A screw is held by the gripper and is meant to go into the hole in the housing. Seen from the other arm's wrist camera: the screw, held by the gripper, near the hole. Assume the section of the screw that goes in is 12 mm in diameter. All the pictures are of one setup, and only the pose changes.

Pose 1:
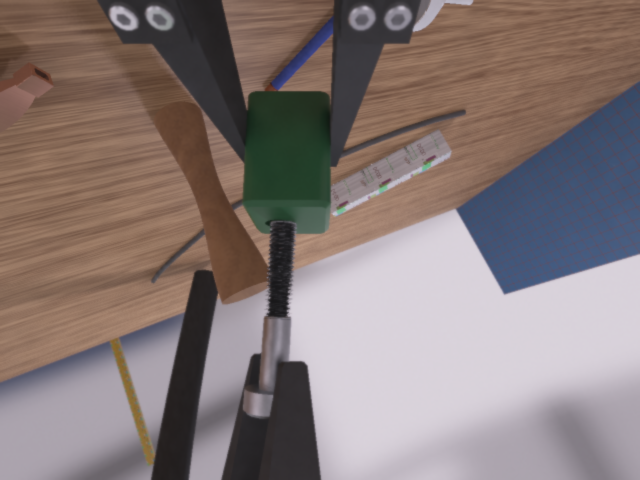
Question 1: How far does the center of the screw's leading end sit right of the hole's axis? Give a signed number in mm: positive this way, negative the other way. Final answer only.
2.0
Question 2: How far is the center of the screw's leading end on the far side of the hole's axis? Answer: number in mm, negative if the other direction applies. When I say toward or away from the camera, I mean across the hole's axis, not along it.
-3.5
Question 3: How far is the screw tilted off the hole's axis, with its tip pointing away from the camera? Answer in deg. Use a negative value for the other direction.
-4
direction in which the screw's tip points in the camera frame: [0.04, -0.98, 0.18]

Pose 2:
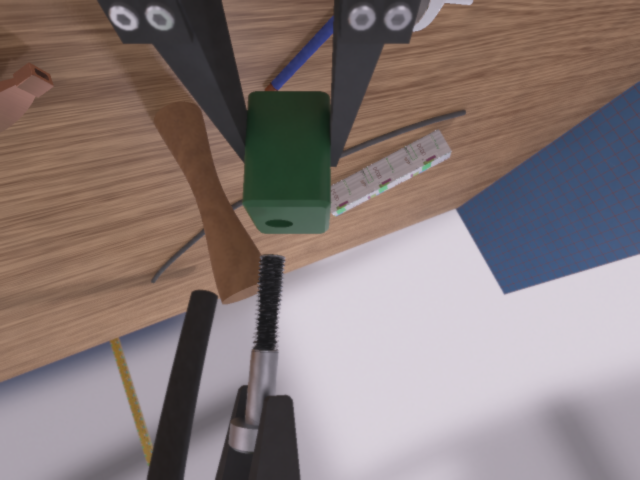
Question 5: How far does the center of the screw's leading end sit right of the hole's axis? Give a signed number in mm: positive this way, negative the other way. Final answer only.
-2.3
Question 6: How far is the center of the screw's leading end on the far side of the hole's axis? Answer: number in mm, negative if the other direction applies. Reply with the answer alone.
5.0
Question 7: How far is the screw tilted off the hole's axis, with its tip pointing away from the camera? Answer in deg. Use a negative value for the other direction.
-2
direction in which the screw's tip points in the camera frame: [0.05, -0.97, 0.23]

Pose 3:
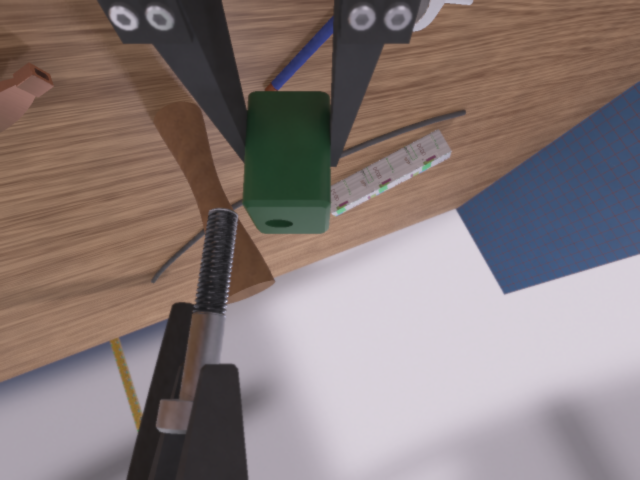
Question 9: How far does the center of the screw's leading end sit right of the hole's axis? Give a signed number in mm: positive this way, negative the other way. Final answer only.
-23.1
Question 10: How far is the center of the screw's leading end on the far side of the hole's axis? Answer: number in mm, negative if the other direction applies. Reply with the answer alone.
-13.3
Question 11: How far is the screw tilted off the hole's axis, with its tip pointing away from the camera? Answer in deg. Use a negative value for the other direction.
7
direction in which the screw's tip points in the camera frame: [0.03, -0.93, 0.37]

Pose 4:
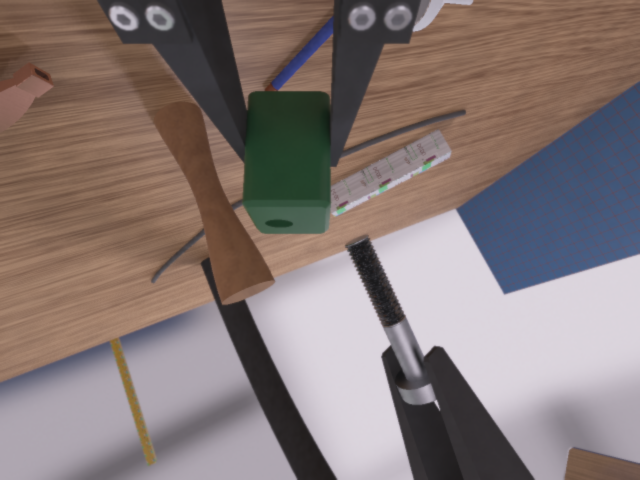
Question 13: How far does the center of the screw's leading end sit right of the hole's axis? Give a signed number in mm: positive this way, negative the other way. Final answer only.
34.1
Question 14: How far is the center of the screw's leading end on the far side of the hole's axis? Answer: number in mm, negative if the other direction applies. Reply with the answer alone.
-0.5
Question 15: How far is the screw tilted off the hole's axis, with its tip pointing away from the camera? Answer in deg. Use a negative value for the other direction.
-21
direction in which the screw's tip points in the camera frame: [-0.43, -0.90, -0.11]

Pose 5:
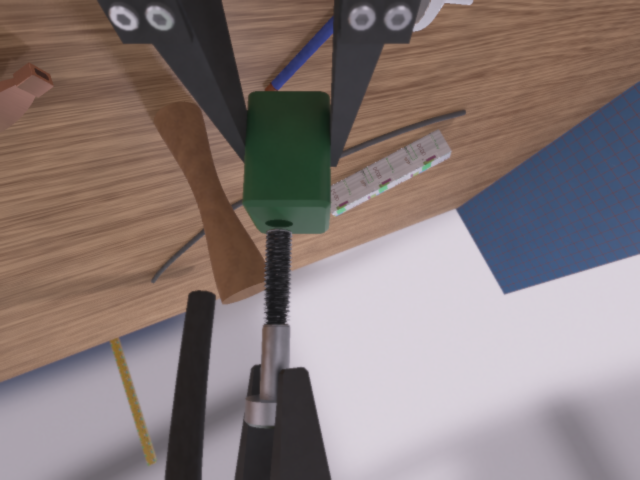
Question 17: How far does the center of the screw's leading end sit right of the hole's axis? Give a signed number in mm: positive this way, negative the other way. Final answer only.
0.1
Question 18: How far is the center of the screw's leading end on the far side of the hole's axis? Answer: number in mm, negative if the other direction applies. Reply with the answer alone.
0.1
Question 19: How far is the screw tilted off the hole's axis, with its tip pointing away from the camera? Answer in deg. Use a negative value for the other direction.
0
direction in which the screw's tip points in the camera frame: [0.00, -0.97, 0.25]

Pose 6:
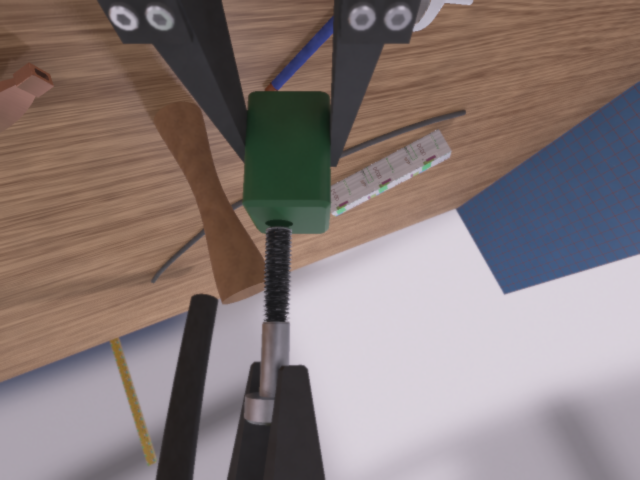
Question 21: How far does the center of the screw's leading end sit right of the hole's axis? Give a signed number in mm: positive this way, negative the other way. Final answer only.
0.0
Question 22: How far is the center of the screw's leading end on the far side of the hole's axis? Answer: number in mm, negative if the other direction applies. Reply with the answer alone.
0.0
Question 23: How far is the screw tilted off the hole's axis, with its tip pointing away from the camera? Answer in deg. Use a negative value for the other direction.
0
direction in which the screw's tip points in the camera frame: [0.00, -0.97, 0.25]

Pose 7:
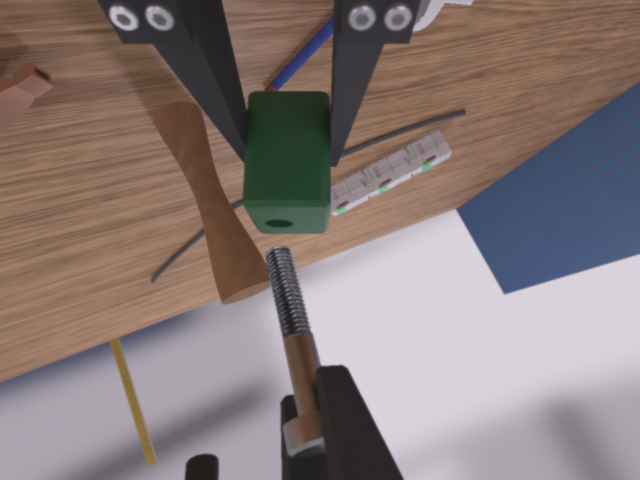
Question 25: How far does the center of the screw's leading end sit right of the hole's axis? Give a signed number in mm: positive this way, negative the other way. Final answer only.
0.0
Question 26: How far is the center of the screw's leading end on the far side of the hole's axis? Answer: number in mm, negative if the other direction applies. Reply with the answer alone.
0.0
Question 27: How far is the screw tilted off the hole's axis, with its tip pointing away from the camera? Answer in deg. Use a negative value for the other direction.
25
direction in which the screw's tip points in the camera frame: [-0.25, -0.77, 0.59]

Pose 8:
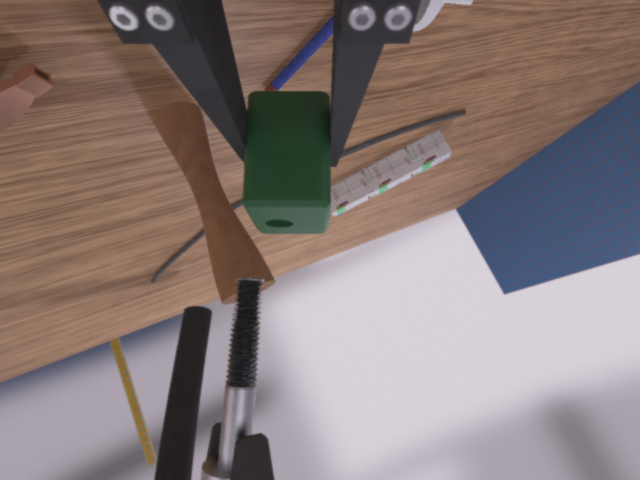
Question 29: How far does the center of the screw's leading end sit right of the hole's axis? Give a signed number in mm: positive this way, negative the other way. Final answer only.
-11.3
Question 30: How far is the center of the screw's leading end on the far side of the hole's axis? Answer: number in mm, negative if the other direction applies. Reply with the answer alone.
-9.5
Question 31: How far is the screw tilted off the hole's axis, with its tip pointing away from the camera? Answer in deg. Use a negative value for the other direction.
-5
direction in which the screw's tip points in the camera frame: [0.05, -0.99, 0.16]
